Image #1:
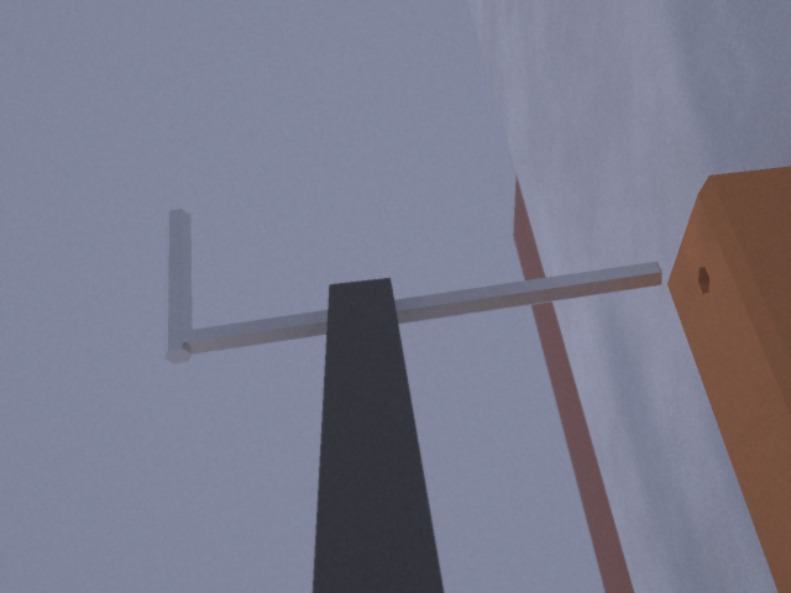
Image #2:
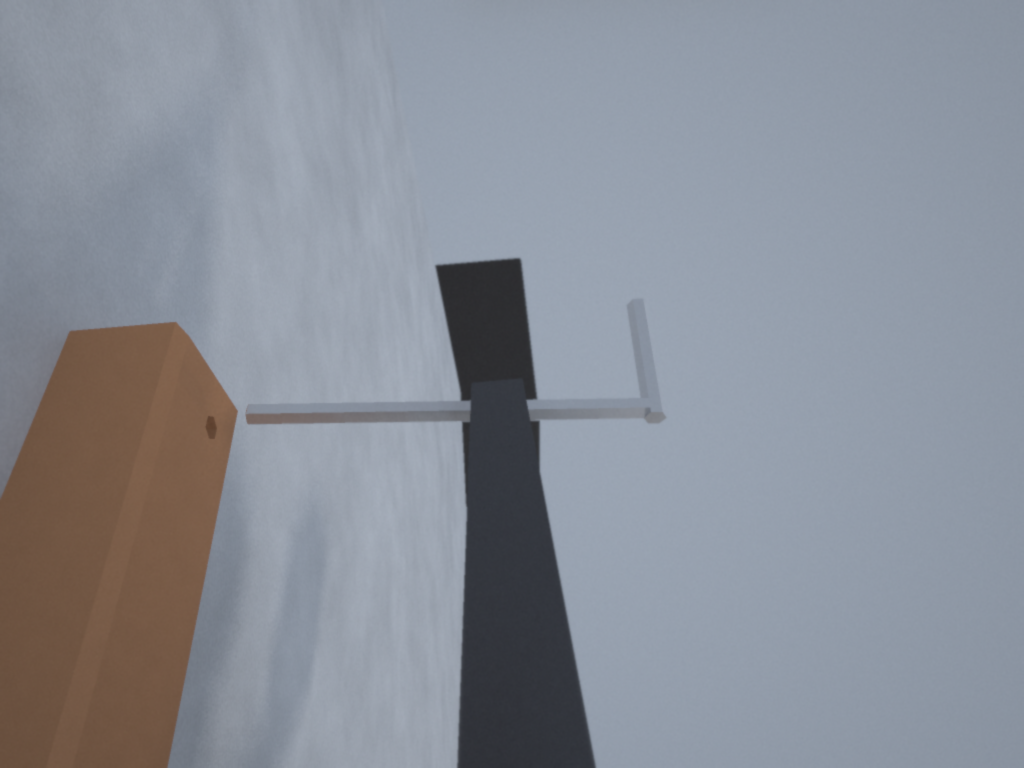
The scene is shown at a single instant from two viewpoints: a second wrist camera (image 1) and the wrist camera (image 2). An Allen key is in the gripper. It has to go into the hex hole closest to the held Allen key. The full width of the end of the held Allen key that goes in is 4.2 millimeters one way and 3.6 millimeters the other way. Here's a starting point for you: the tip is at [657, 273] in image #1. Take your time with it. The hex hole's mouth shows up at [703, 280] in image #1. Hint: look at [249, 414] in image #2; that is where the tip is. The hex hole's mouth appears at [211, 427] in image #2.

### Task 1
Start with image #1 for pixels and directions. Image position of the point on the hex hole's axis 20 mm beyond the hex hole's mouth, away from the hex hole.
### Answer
[571, 294]
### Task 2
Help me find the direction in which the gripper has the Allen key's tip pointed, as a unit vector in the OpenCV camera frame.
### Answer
[0.99, -0.14, 0.05]
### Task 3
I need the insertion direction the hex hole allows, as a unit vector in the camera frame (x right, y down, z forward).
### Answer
[0.99, -0.11, -0.01]
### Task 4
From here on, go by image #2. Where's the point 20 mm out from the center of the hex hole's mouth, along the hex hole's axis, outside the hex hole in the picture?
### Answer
[323, 417]
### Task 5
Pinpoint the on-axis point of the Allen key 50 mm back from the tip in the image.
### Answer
[526, 410]
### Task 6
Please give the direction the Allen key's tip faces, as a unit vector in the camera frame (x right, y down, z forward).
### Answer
[-1.00, 0.02, 0.00]
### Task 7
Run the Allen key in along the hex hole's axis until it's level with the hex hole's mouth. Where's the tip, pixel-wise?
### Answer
[213, 417]
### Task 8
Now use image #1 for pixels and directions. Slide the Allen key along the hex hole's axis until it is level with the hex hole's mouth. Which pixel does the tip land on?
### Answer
[699, 269]
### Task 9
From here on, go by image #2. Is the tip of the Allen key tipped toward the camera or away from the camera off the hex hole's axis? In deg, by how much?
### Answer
Away, 1°
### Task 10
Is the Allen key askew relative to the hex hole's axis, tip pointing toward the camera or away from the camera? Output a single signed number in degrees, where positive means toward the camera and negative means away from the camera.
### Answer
-1
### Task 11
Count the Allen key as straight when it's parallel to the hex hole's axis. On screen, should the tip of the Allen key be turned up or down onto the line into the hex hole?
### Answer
down
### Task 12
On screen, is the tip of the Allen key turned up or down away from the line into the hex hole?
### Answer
up
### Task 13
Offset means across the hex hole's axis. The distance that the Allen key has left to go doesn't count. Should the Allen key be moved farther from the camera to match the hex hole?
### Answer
No
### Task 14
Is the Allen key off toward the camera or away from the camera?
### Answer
away from the camera
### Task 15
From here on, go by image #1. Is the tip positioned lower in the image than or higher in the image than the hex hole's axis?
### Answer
Higher
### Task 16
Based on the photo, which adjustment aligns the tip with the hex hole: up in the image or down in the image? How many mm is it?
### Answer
Down, 1.7 mm
